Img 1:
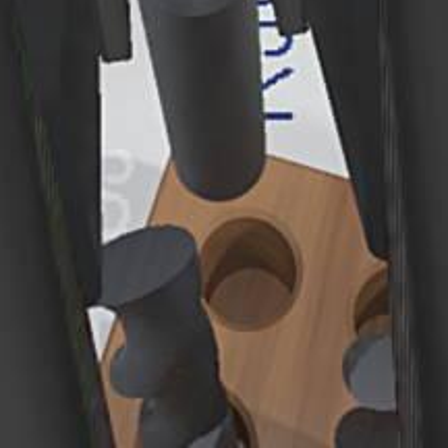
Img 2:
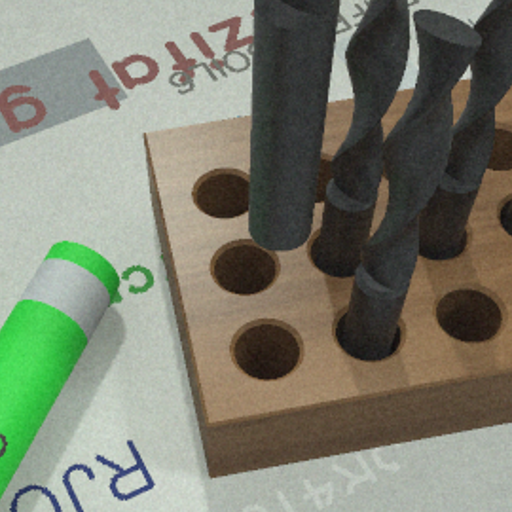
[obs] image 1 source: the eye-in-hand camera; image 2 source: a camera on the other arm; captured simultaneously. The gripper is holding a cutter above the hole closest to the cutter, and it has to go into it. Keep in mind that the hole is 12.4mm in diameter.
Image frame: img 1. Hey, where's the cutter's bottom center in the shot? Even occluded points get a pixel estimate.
(220, 156)
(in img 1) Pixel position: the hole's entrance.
(246, 267)
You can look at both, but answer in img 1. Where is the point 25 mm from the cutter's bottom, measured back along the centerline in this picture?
(204, 42)
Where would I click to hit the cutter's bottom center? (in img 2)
(279, 230)
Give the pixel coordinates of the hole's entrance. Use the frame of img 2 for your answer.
(267, 349)
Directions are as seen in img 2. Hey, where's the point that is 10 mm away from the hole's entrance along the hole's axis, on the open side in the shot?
(269, 319)
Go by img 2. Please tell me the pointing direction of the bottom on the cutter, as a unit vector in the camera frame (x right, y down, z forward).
[0.04, 0.46, 0.89]
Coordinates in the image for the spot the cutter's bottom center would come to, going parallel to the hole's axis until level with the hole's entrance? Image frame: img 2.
(270, 354)
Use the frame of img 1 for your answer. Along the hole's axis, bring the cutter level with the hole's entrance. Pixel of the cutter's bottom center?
(235, 266)
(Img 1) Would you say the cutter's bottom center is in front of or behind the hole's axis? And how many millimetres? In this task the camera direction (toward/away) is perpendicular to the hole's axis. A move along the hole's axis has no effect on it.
Behind, 0.2 mm
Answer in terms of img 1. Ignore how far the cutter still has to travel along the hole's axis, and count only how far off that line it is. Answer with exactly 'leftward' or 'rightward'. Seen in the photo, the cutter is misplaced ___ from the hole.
leftward
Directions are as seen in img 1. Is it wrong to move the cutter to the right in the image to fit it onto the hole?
No
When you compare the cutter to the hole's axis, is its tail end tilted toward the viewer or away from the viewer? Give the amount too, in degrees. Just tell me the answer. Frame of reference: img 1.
0 degrees
